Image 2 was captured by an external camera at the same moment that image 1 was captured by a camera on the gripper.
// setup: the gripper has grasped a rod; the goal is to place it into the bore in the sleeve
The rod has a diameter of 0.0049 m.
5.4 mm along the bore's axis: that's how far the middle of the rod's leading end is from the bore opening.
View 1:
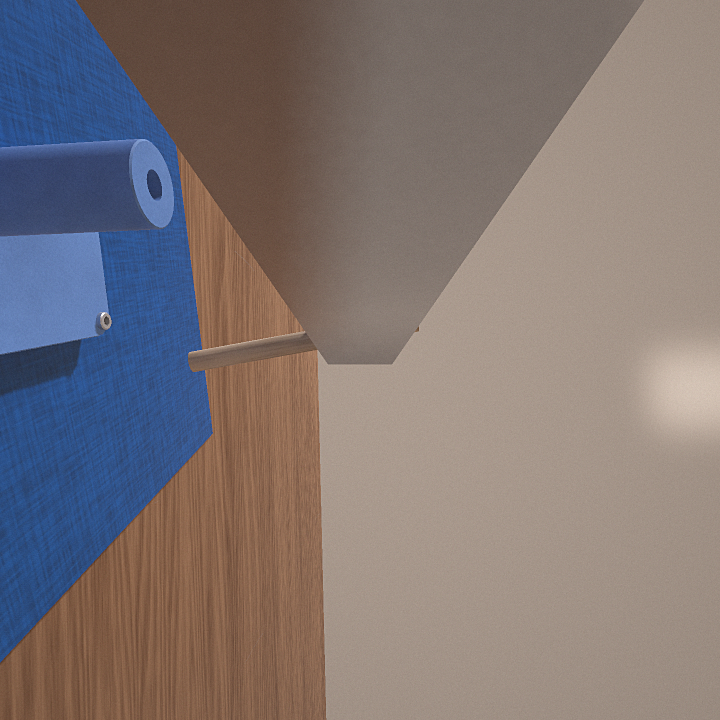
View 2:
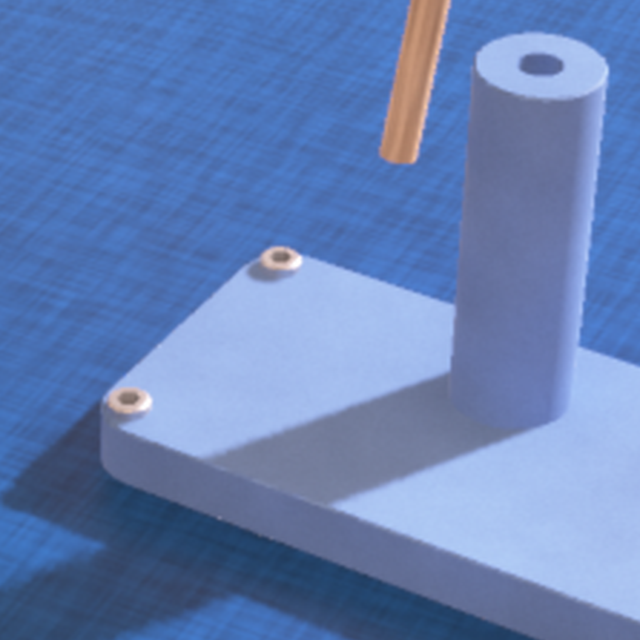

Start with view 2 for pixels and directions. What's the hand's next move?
Tilt the rod's rear end 8° to the left and 5° nearer to the camera, pivoting on its tip. Move the rod 18.6 mm to the right and 36.4 mm further from the camera. Then slide it straight in.
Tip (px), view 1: (192, 362)
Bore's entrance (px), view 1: (154, 185)
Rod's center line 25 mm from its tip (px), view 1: (294, 343)
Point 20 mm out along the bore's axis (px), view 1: (240, 180)
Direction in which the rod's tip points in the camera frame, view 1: [-0.98, 0.18, 0.02]
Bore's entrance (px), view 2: (540, 64)
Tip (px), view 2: (397, 155)
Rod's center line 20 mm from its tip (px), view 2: (427, 16)
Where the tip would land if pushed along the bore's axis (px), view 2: (395, 190)
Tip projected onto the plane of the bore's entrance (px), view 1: (170, 362)
